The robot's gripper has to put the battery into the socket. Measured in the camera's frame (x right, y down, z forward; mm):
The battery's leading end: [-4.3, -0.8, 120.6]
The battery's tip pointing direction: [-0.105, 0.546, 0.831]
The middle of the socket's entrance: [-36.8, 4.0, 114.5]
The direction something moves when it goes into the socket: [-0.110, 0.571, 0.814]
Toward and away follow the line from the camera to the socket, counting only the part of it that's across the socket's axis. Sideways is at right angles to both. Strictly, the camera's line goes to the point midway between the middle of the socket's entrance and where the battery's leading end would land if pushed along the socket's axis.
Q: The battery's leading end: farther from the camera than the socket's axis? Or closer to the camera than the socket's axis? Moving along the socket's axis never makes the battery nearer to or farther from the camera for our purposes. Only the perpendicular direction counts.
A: farther
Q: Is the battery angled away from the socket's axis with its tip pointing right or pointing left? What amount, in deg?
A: 1° right
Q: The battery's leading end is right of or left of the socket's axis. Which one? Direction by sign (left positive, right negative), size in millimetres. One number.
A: -33.2
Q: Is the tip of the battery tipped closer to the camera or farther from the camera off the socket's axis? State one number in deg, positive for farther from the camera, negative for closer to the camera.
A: +2
